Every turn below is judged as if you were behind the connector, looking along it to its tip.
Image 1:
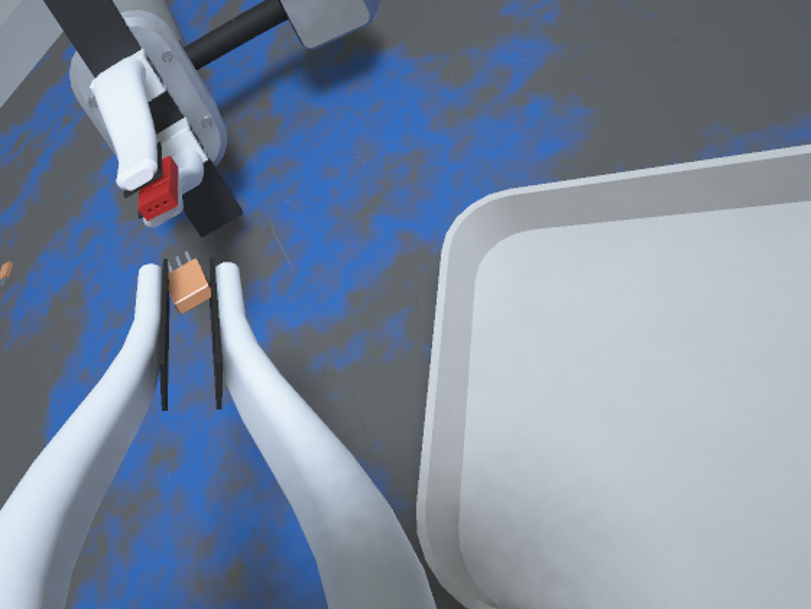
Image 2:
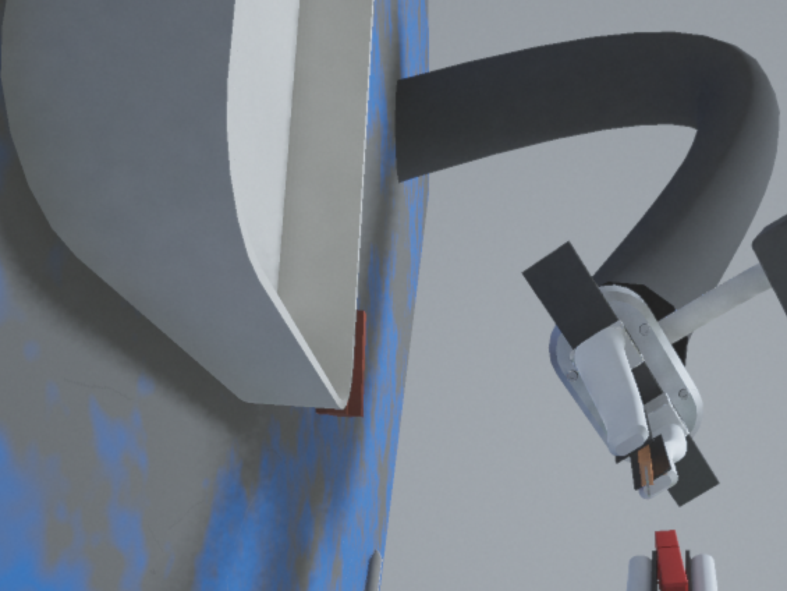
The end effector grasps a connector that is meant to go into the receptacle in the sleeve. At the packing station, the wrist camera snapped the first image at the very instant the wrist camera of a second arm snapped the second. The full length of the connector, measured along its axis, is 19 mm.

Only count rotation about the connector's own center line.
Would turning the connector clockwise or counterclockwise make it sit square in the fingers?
Clockwise

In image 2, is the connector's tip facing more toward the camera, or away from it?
Toward
